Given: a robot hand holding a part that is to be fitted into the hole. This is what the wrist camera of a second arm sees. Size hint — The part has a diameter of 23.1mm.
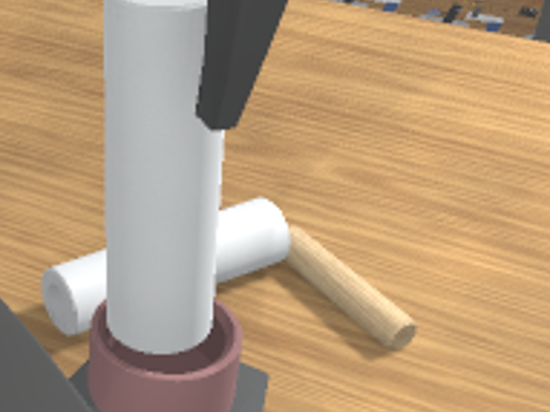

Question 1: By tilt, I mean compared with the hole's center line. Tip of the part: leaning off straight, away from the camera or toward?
Away

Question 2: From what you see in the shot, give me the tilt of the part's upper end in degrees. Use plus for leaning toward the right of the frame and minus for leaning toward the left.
-2.8°

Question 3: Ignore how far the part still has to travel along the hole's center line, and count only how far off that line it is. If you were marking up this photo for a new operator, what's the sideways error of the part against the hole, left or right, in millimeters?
Left, 1.7 mm

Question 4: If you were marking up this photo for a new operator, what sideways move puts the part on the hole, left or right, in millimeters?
Right, 1.7 mm
